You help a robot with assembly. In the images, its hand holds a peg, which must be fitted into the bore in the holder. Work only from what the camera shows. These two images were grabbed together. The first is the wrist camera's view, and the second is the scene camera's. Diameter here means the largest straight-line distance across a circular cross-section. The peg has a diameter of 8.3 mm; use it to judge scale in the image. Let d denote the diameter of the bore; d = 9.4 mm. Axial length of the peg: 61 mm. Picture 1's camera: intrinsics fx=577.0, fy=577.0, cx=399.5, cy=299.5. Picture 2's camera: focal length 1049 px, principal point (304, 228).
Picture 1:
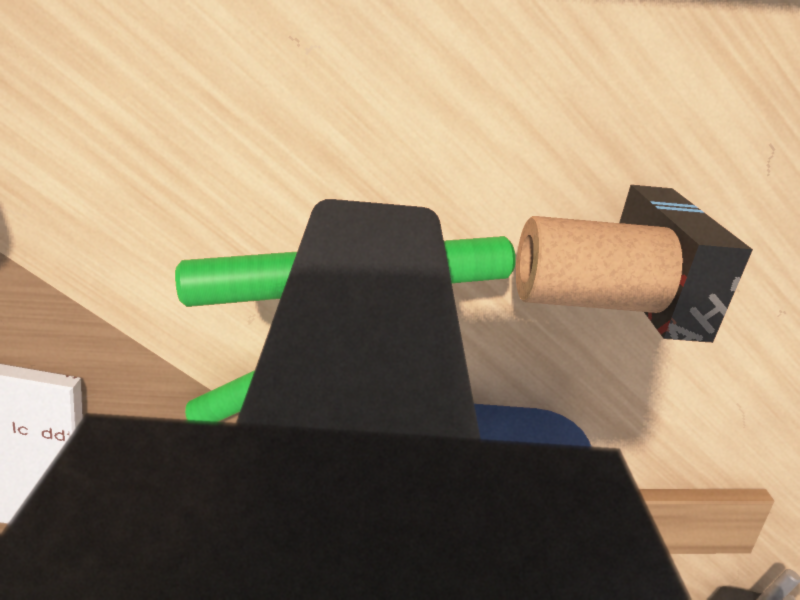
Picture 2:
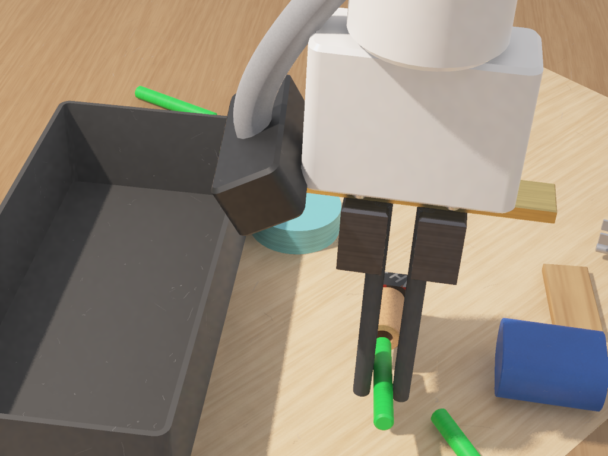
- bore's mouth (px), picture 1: (526, 259)
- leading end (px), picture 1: (509, 256)
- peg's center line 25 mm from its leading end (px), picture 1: (382, 267)
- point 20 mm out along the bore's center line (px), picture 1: (423, 250)
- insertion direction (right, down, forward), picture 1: [1.00, 0.08, 0.05]
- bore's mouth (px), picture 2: (382, 338)
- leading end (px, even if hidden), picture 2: (382, 343)
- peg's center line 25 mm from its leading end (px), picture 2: (382, 374)
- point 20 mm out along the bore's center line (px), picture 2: (378, 368)
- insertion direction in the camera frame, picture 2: [0.15, -0.59, 0.79]
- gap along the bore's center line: 3.3 mm
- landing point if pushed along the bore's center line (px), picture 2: (382, 338)
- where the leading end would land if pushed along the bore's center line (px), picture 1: (525, 258)
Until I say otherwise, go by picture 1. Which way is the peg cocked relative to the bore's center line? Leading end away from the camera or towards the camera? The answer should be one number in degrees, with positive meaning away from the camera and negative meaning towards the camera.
+8.9
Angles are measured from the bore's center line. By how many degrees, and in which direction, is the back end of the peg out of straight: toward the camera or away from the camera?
8.9°, toward the camera
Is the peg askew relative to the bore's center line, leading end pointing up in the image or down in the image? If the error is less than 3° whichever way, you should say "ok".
up
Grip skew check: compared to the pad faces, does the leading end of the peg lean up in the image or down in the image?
up
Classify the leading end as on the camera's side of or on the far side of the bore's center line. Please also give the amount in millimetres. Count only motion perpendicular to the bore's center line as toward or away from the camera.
0.5 mm to the far side
